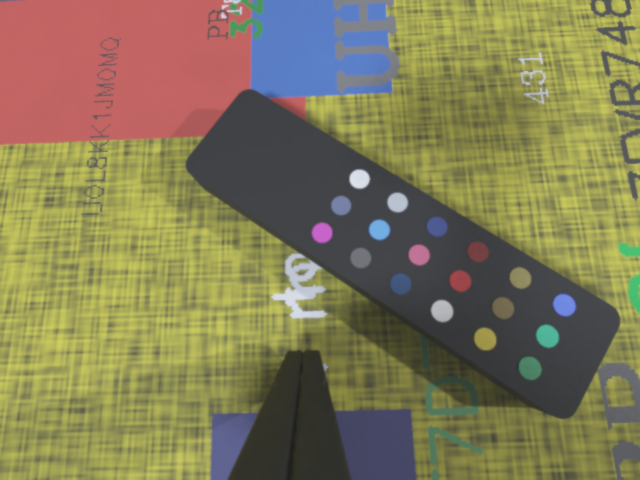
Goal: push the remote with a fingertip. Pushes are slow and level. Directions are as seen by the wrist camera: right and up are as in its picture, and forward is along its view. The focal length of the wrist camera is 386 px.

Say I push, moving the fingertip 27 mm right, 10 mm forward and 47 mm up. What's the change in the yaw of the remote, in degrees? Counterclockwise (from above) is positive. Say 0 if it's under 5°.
-13

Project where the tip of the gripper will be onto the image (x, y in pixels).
[377, 230]

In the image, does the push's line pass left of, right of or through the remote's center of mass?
Left of it

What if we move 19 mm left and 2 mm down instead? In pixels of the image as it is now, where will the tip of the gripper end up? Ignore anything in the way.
[248, 370]

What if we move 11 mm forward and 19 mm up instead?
[305, 303]
